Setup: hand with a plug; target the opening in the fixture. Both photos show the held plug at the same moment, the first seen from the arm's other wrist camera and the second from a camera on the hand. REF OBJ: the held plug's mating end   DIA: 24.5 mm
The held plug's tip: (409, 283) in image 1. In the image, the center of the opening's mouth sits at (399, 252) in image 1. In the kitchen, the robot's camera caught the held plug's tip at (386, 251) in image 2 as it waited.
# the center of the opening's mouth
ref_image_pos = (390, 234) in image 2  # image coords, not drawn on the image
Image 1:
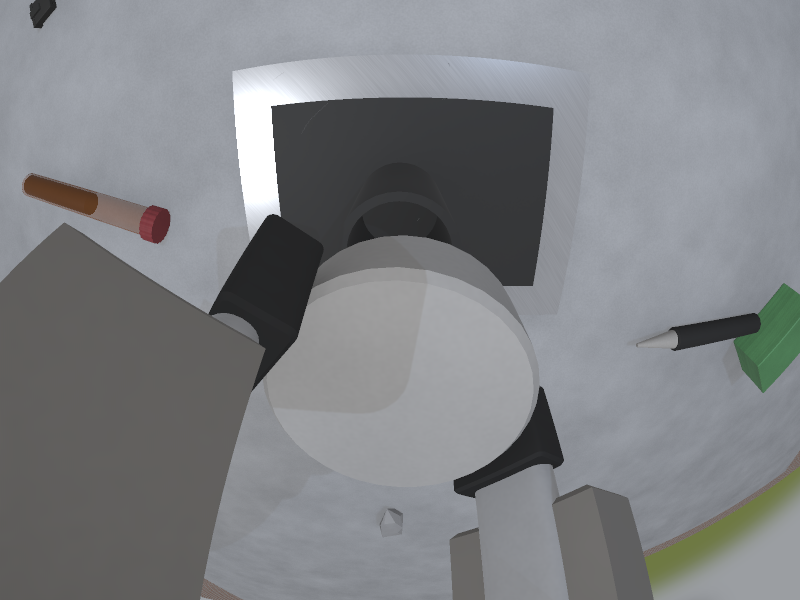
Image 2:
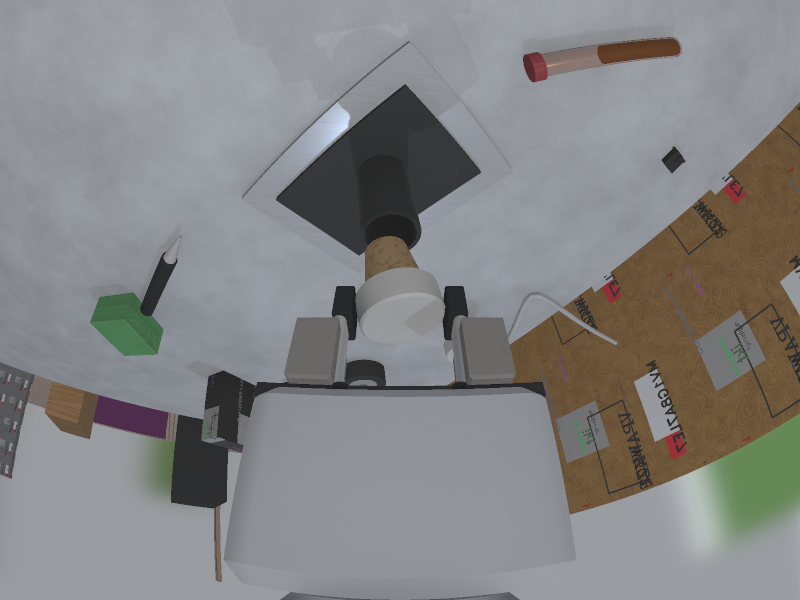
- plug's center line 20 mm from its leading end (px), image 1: (405, 332)
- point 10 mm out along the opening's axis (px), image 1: (399, 270)
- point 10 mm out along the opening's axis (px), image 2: (392, 249)
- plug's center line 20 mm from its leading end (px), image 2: (394, 286)
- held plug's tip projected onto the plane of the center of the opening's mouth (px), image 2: (383, 234)
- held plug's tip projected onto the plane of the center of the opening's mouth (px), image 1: (408, 262)
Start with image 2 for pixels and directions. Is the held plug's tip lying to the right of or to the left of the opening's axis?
left
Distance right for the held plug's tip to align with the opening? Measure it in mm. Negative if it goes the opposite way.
+3
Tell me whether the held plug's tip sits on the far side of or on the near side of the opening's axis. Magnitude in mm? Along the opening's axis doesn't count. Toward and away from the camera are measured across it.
1 mm to the near side
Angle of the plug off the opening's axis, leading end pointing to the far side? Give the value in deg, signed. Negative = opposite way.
-1
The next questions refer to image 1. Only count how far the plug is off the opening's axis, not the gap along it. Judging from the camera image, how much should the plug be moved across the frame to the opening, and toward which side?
2 mm toward the left
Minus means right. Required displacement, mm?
2 mm
